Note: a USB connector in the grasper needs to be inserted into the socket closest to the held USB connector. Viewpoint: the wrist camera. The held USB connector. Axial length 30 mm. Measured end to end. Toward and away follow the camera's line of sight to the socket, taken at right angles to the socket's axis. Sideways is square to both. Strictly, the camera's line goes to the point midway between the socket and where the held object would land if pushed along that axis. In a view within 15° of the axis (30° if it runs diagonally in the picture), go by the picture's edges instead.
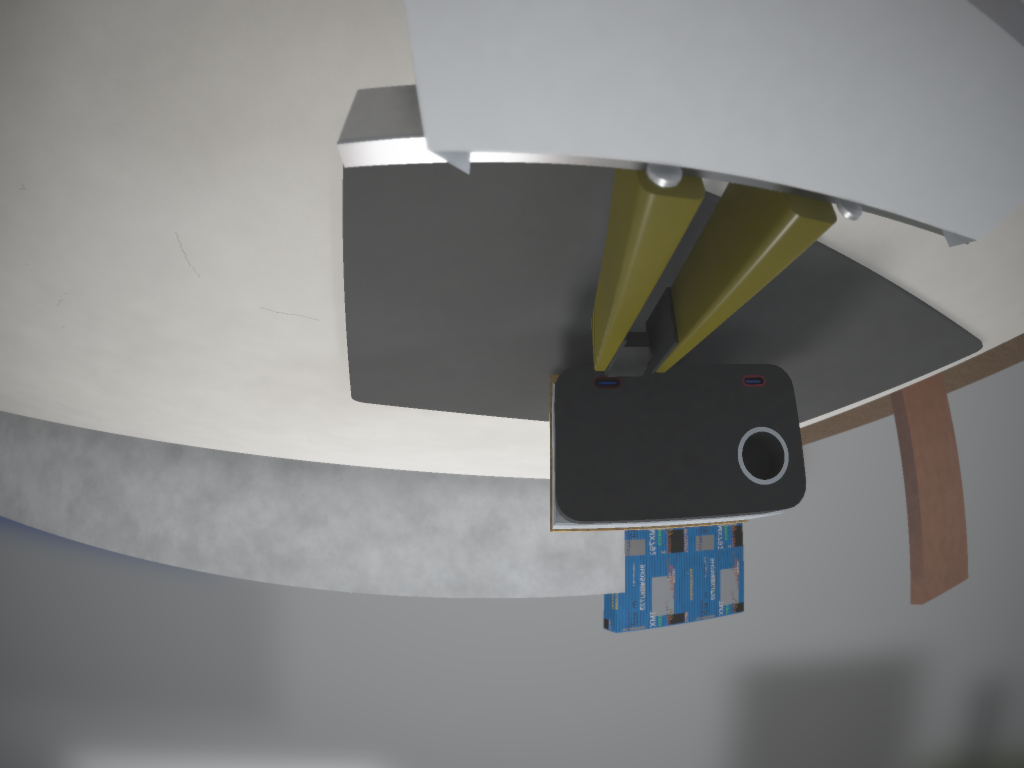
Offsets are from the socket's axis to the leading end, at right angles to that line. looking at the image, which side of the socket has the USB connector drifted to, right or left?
right
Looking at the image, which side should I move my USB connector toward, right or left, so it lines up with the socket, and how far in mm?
Left, 3.3 mm
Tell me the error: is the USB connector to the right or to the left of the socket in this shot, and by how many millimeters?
To the right, 3.3 millimeters
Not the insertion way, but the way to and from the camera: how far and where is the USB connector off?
1.5 mm too far from the camera
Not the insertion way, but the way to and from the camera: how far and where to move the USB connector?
1.5 mm closer to the camera
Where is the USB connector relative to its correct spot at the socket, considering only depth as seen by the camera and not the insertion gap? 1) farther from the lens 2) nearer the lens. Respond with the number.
1
